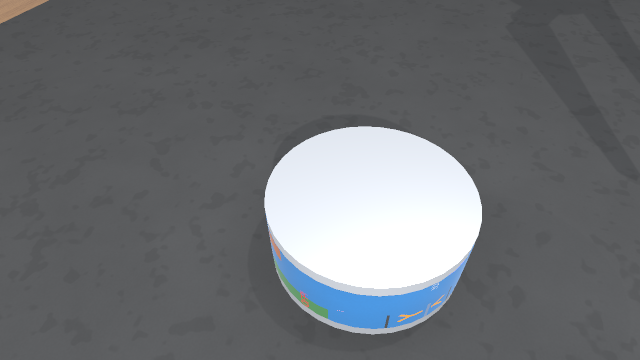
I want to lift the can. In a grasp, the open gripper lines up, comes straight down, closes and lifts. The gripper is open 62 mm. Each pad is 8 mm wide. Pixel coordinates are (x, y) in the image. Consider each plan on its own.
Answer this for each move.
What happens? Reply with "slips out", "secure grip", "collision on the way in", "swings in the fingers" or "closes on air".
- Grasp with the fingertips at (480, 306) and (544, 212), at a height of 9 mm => closes on air
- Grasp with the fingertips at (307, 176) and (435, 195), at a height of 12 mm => collision on the way in
